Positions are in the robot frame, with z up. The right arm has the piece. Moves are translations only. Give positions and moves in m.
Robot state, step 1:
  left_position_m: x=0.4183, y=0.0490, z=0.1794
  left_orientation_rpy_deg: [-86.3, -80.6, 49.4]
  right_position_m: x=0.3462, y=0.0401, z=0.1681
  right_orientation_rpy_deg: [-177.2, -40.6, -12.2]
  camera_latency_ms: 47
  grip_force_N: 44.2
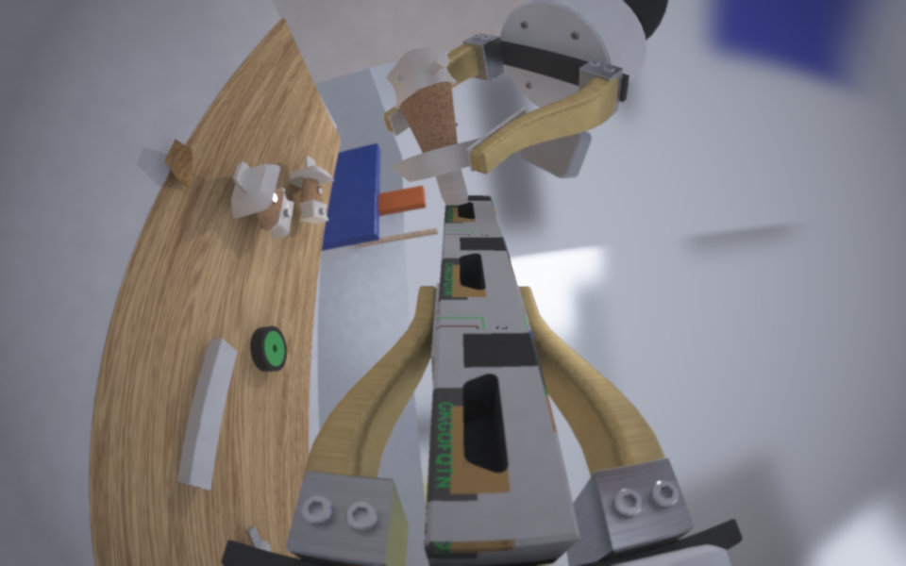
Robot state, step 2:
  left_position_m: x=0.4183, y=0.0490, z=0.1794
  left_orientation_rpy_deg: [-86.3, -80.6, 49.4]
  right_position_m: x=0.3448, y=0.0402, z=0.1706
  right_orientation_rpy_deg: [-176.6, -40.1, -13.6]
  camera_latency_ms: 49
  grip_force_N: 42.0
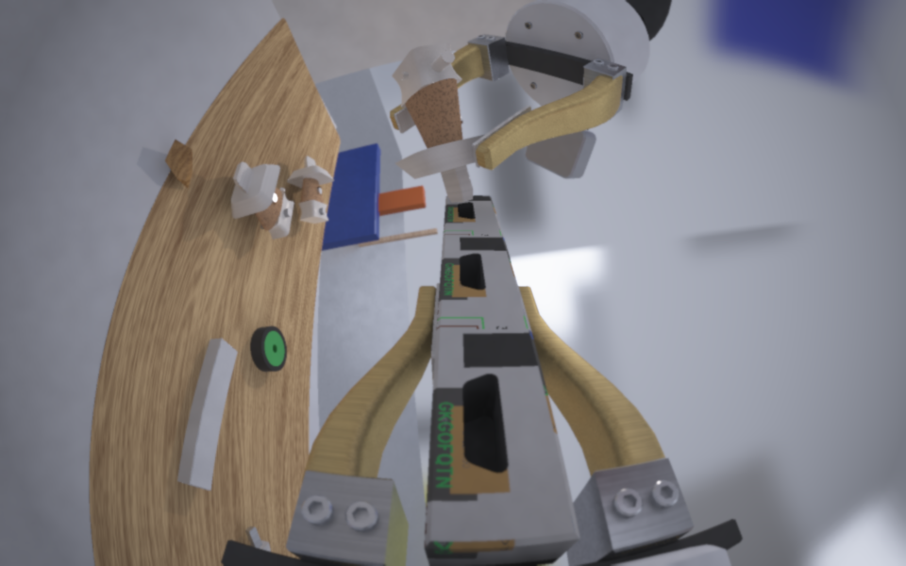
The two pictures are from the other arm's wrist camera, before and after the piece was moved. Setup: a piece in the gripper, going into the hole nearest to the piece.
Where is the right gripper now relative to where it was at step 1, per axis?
x=-0.0014, y=0.0001, z=0.0025
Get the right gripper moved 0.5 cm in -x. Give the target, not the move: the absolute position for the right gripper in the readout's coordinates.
x=0.3398, y=0.0402, z=0.1706
